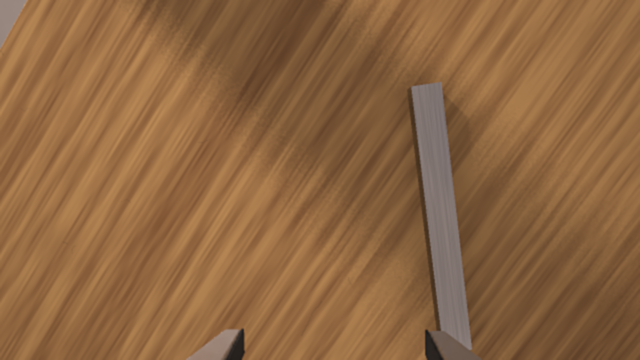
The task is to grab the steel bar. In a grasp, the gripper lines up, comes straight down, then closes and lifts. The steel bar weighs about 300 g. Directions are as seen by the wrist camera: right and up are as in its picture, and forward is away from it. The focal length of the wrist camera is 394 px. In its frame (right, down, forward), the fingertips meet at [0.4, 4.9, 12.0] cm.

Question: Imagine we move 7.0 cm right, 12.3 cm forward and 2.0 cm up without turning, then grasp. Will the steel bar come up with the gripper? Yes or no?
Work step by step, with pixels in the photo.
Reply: Open fingertips: [396, 228] and [486, 228]
Their height above the table: 0.5 cm
Way in: clear.
The fingers overlap it by 0.8 cm from their tips.
Width at the pads: 1.7 cm
Once gripped, the pads press on it about 5° from head-on.
Weight: about 300 g
Center of mass: [439, 219], 0.6 cm horizontally from the middle of where it's gripped
The pads can hold that.
Answer: Yes
